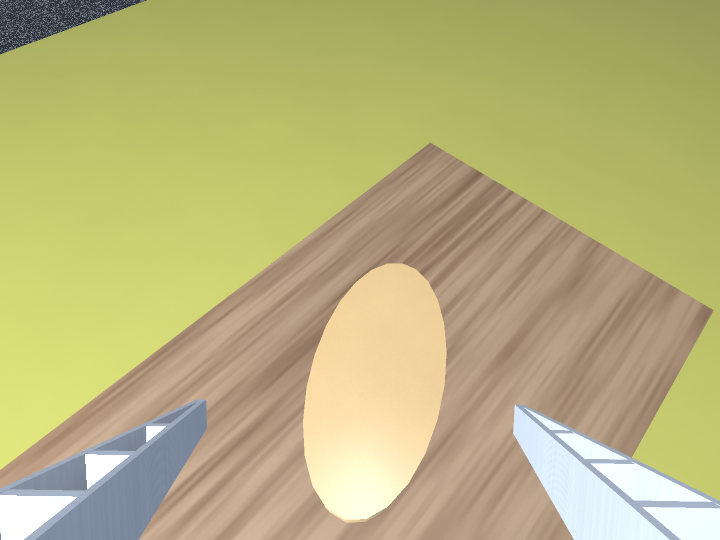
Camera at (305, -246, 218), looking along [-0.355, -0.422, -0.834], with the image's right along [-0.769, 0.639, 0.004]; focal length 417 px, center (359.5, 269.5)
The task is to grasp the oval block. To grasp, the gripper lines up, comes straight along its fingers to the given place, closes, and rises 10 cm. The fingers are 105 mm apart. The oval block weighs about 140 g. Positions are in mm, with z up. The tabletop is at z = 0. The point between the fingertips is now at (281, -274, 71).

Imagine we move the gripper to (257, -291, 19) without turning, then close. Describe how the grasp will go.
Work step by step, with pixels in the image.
Open fingertips: (267, 382) and (484, 386)
Their height above the table: 19 mm
Way in: clear.
The fingers overlap it by 12 mm from their tips.
Width at the pads: 65 mm
Once gripped, the pads press on it about 5° from head-on.
Weight: about 140 g
Center of mass: (377, 378)
The pads can hold that.
Answer: It's held firmly, and lifts cleanly.
